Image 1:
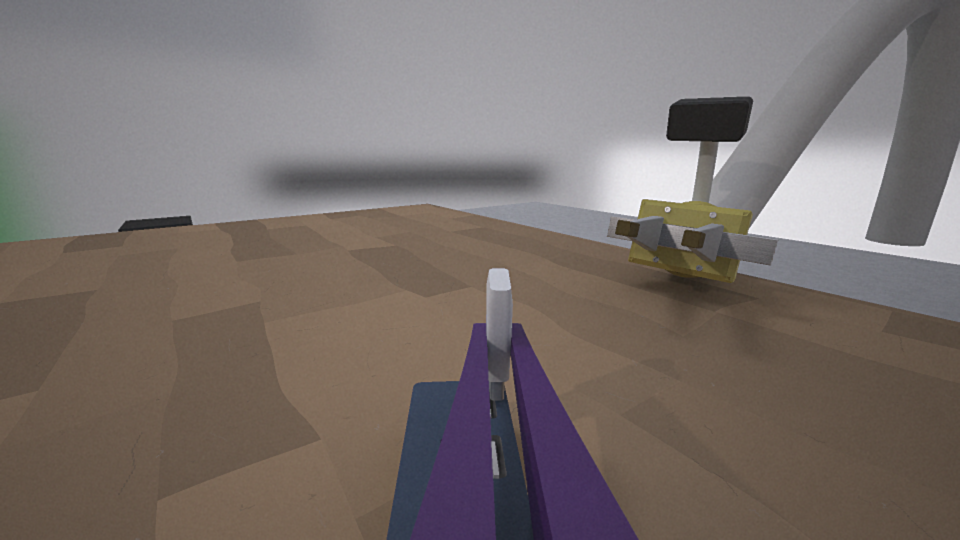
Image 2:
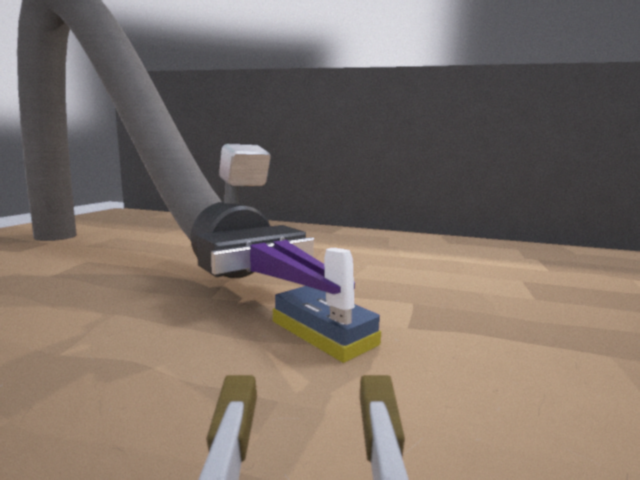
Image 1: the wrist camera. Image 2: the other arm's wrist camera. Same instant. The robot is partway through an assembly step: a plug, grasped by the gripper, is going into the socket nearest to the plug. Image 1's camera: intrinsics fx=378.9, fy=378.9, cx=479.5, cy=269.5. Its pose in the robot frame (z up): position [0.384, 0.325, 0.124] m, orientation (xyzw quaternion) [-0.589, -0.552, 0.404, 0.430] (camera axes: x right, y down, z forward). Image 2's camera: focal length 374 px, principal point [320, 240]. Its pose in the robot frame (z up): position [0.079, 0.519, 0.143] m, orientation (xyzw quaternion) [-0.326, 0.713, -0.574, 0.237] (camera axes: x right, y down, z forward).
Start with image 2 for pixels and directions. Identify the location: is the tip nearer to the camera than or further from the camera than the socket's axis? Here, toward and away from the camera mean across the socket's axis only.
nearer
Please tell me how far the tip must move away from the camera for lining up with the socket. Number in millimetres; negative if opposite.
8.3
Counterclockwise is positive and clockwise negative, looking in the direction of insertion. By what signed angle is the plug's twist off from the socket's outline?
-4°
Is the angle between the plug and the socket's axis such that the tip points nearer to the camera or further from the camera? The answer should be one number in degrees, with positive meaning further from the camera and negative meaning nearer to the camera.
-5
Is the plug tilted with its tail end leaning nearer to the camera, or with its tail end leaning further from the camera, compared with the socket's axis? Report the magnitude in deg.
5° further
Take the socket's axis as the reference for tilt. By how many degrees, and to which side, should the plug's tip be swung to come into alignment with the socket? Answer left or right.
5 degrees, left
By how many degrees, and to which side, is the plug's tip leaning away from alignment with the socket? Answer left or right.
5 degrees, right
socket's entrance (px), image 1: [487, 402]
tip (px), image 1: [496, 385]
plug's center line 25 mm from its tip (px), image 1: [497, 336]
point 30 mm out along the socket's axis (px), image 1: [488, 336]
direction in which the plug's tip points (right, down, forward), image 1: [-0.01, 0.91, 0.42]
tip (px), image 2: [340, 320]
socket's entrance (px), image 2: [337, 319]
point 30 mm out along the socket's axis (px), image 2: [339, 280]
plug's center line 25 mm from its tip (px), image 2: [339, 286]
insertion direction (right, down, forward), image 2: [-0.04, 0.97, 0.23]
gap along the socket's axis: 3.0 mm
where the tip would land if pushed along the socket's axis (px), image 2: [340, 324]
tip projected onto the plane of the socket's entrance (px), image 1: [496, 391]
